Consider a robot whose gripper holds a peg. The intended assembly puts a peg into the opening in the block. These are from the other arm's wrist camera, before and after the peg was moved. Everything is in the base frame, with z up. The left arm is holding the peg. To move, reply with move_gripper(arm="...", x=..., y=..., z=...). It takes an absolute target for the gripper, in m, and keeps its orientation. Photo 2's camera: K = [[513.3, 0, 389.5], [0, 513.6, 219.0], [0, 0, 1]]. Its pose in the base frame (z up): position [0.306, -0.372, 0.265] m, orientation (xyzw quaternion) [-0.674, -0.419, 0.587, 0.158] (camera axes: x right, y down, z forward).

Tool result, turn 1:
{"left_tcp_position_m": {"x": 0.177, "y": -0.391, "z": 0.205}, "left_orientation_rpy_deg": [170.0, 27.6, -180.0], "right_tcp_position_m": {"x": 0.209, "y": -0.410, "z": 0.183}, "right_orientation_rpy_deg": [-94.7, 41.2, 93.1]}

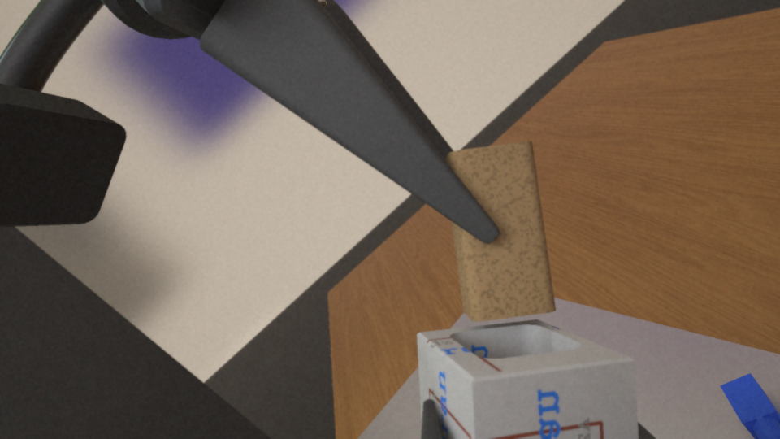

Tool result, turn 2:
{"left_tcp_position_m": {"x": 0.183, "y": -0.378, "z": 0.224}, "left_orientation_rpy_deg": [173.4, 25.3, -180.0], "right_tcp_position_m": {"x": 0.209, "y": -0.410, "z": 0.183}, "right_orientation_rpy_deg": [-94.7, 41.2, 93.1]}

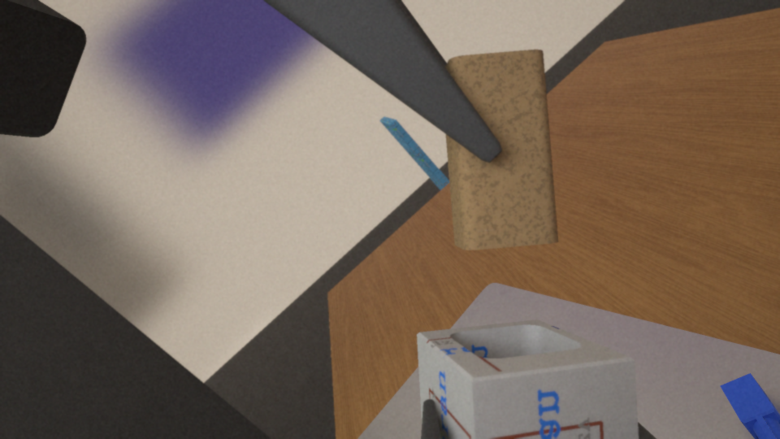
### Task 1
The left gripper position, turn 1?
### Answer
{"x": 0.177, "y": -0.391, "z": 0.205}
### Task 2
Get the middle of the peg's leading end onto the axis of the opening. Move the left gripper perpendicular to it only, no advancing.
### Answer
move_gripper(arm="left", x=0.189, y=-0.377, z=0.226)
